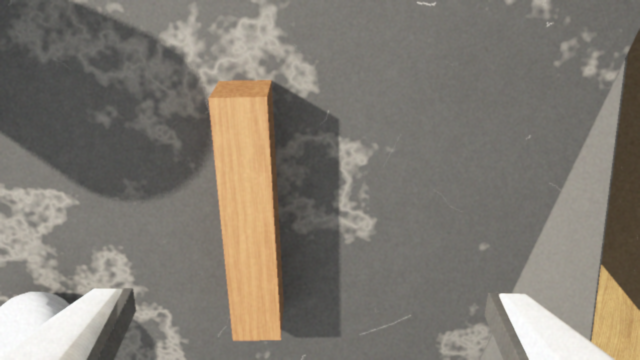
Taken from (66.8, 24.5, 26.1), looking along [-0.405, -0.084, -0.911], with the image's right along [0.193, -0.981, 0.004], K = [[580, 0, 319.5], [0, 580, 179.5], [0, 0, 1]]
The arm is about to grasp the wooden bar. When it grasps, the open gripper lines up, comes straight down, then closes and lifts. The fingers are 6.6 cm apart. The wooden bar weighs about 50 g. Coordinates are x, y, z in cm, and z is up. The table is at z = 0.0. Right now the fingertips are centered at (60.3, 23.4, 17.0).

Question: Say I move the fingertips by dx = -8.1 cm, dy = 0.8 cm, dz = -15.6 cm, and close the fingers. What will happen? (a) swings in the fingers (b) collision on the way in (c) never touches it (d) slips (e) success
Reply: e

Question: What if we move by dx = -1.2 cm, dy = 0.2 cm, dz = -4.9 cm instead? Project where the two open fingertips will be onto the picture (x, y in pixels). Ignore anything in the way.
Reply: (177, 226) and (418, 229)
